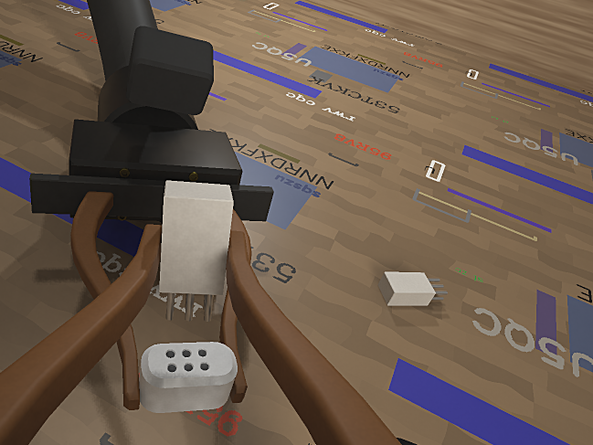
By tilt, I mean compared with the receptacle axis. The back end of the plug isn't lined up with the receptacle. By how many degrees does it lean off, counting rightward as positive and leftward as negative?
-6°
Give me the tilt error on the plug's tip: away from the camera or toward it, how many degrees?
Toward the camera, 14°
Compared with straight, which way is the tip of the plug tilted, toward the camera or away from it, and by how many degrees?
Toward the camera, 14°
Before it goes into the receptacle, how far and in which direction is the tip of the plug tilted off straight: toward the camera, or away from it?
14° toward the camera
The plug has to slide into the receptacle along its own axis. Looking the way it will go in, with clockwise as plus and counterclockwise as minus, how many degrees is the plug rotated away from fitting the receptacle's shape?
+8°
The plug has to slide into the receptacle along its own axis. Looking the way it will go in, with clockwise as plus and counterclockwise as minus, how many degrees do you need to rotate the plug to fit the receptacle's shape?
-8°
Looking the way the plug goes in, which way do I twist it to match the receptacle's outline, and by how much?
Counterclockwise, 8°
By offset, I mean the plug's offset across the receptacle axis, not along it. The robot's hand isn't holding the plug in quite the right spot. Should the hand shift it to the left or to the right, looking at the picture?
It should shift it to the right.
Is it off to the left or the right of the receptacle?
left
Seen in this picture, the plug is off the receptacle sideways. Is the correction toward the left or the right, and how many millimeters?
Toward the right, 2.6 mm
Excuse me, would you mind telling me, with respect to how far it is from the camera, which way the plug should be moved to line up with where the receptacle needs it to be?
Farther from the camera
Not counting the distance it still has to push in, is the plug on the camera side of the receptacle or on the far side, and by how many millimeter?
On the camera side, 2.4 mm.
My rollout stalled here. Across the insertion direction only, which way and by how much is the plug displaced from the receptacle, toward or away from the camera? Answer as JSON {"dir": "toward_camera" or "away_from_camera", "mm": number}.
{"dir": "toward_camera", "mm": 2.4}
